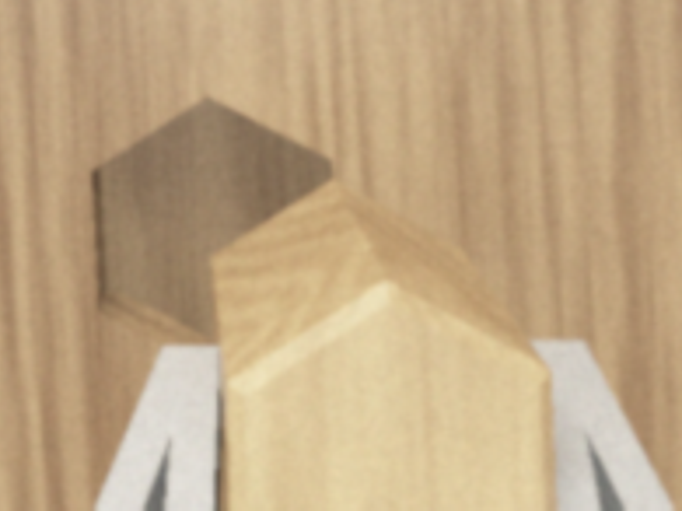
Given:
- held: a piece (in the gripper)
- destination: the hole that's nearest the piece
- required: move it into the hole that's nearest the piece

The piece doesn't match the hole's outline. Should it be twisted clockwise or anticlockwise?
anticlockwise
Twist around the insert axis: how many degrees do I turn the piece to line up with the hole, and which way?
2°, counterclockwise
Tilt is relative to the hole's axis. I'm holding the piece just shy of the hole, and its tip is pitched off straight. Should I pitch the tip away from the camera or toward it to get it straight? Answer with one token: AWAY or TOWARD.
TOWARD
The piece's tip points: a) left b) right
a
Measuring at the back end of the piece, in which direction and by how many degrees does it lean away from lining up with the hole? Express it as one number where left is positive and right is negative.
-4°
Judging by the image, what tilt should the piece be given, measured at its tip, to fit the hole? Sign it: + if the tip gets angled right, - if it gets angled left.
4°
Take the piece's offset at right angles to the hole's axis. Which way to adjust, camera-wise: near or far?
Near.
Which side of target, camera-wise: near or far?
Far.
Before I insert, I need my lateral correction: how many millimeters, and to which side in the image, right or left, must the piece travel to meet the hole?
10 mm, left
